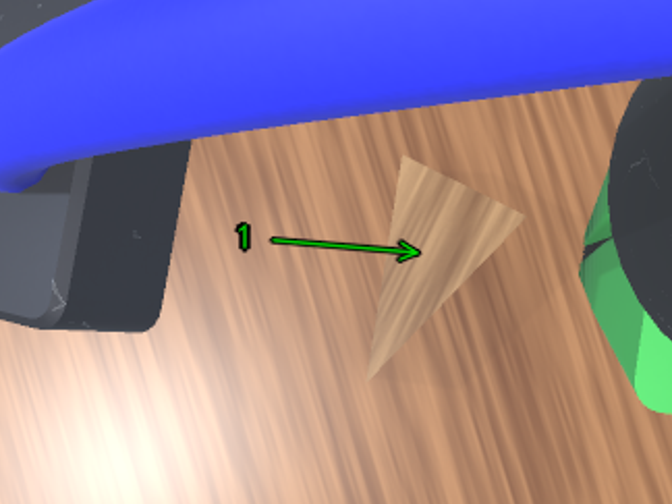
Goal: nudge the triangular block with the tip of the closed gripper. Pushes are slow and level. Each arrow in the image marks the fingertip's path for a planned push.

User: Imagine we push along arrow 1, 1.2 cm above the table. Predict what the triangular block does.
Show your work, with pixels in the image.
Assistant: The push goes from (273, 240) to (416, 252).
In the image, it goes mostly right.
The center of mass is at (430, 253).
The push's line passes through the center of mass.
Pushing right, through the center of mass, slides it with almost no turn.
Answer: It slides along with almost no turn.
